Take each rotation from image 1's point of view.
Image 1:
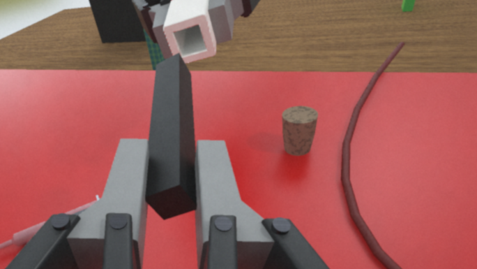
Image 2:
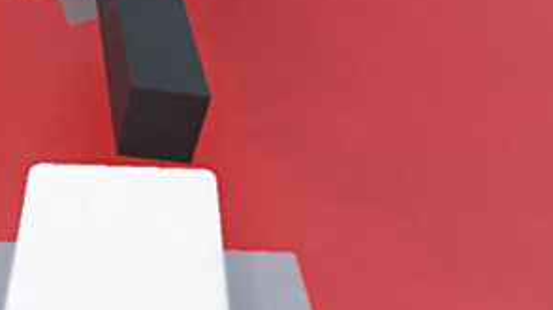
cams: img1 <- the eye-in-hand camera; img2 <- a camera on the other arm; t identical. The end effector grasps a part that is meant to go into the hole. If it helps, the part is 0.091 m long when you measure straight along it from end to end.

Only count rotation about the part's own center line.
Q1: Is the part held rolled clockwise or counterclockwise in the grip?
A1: counterclockwise
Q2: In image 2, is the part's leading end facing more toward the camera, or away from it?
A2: toward
